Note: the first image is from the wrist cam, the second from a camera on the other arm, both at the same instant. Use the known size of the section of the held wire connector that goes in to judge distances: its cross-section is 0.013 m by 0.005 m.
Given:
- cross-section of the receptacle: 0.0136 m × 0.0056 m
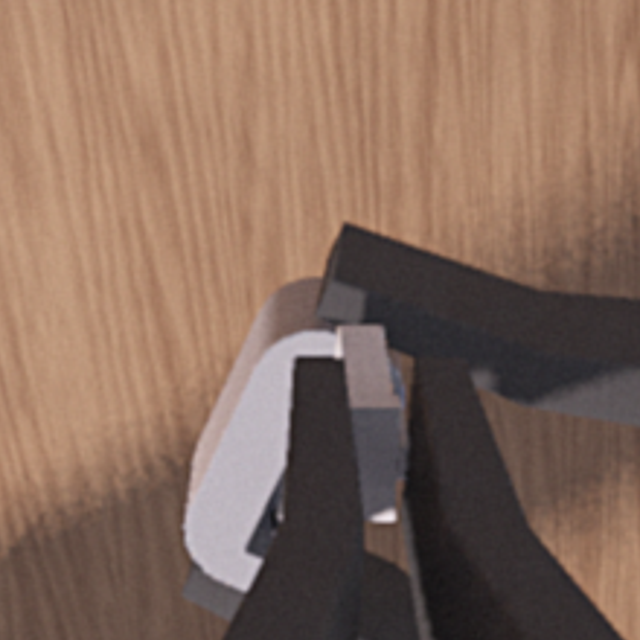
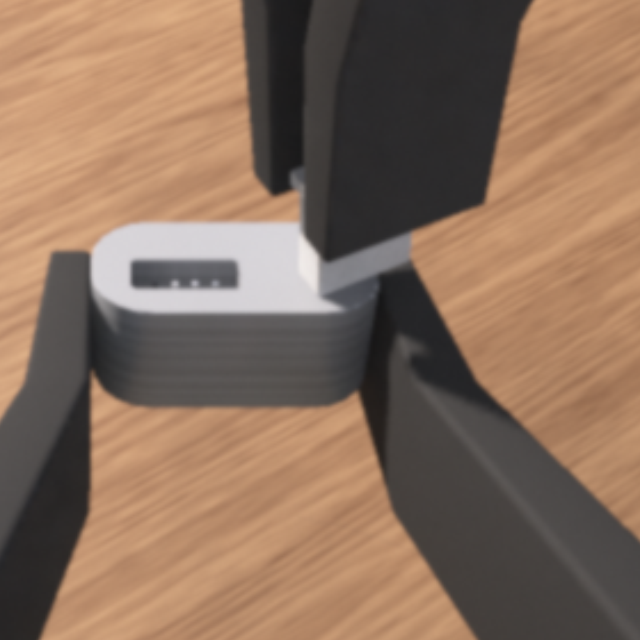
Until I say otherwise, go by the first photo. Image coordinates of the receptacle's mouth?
(286, 515)
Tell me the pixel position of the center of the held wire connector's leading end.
(357, 373)
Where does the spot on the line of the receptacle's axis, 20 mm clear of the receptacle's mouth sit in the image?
(283, 617)
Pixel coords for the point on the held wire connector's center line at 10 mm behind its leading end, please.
(365, 426)
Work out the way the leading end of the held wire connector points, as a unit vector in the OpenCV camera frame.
[0.04, -0.46, 0.88]
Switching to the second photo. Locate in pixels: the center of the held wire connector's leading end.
(354, 266)
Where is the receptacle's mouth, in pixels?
(185, 274)
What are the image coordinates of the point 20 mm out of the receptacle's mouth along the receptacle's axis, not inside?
(192, 139)
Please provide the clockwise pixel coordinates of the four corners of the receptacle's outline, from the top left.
(129, 259), (238, 259), (242, 289), (130, 289)
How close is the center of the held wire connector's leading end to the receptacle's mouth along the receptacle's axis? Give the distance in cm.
0.11 cm
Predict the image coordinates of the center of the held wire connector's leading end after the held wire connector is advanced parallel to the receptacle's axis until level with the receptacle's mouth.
(353, 273)
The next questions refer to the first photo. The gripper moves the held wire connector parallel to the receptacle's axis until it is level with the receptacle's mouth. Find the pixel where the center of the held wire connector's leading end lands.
(357, 369)
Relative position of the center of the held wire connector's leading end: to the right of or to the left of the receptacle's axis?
Right
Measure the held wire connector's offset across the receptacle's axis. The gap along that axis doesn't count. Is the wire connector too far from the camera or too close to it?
Too close to the camera, by 19.0 mm.
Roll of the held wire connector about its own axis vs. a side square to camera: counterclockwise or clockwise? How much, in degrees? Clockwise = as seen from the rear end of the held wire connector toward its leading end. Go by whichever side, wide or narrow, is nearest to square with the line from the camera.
9° clockwise
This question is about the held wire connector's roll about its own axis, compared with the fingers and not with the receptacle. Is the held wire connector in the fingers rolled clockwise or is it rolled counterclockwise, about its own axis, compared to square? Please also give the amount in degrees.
1° counterclockwise
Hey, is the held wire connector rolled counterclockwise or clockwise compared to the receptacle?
Counterclockwise
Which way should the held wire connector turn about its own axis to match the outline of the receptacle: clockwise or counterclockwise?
Clockwise
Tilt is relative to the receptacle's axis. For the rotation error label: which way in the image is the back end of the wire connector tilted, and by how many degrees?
Right, 3°
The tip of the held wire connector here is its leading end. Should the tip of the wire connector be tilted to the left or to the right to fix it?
The tip should be tilted to the right.
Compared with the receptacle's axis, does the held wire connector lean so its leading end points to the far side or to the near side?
Near side
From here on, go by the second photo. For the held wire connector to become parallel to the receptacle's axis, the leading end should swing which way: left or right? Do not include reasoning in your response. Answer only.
Left
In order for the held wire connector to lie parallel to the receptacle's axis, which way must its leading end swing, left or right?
Left
